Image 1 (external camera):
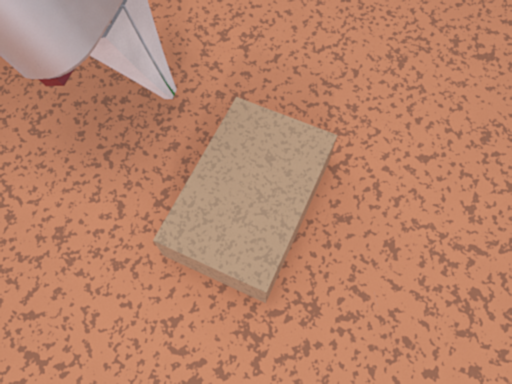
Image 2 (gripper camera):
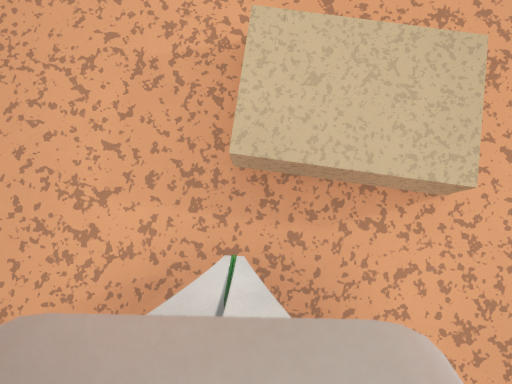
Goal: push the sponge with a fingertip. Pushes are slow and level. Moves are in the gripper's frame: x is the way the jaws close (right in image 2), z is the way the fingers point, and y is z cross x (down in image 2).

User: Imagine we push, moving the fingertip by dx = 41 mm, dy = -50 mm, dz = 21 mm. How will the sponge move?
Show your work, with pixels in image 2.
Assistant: The push goes from [234, 260] to [335, 131].
In image 2, it goes mostly up.
The center of mass is at [352, 104].
The push's line passes through the center of mass.
Pushing up, through the center of mass, slides it with almost no turn.
Answer: It slides along with almost no turn.
